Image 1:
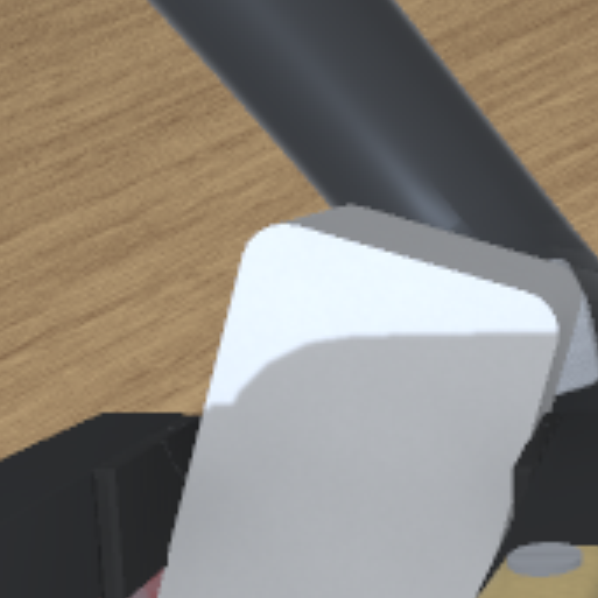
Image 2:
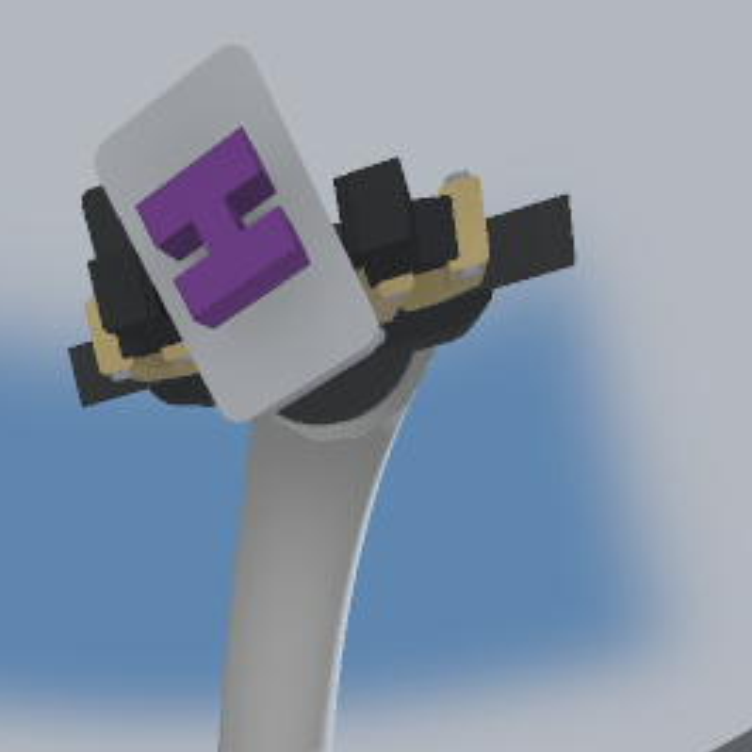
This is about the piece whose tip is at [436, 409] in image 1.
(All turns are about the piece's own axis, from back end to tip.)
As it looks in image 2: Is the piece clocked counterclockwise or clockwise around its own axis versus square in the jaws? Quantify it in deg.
Counterclockwise, 16°
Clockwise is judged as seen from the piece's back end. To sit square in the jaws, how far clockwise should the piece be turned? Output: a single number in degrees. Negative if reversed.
-16
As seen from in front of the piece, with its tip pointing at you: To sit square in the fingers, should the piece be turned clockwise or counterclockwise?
Clockwise
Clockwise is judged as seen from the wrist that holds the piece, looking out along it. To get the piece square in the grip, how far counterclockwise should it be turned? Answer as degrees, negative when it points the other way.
16
